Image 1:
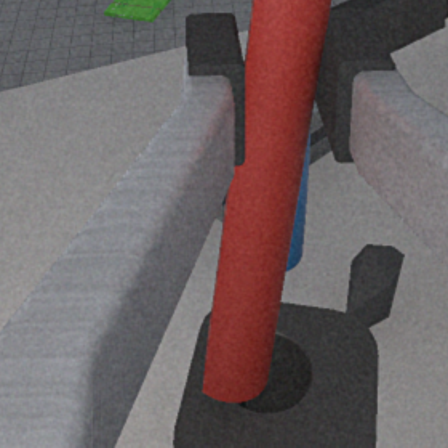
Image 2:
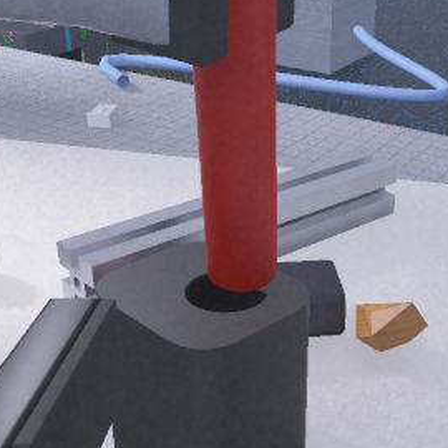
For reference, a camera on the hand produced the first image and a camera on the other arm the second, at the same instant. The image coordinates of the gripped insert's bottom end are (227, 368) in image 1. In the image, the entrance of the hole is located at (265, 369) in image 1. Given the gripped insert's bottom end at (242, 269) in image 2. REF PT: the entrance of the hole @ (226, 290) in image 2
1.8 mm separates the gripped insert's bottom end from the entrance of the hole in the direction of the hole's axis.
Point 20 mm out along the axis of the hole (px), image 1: (262, 293)
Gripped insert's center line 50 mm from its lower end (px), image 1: (261, 139)
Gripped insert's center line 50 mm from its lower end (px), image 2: (234, 57)
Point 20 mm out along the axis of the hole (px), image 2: (224, 205)
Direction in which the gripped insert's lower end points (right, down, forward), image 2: [-0.05, 0.76, 0.65]
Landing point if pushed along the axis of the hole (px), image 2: (242, 276)
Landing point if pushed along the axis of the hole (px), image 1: (228, 374)
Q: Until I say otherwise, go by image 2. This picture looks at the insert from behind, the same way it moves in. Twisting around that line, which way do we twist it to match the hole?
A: Clockwise.
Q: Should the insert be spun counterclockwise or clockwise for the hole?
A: Clockwise
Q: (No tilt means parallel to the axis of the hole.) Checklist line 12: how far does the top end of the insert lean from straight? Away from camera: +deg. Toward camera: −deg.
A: -11°
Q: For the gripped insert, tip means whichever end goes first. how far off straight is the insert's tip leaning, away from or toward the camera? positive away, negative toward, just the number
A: +11°
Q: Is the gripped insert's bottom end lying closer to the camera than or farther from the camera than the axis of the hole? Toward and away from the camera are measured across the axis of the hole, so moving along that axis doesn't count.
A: Farther
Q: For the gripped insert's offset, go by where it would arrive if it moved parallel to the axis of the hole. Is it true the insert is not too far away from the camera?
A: No
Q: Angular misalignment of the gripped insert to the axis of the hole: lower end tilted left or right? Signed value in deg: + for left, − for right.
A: -1
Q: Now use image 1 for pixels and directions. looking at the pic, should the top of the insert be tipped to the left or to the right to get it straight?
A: left
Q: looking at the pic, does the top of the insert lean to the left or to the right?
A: right
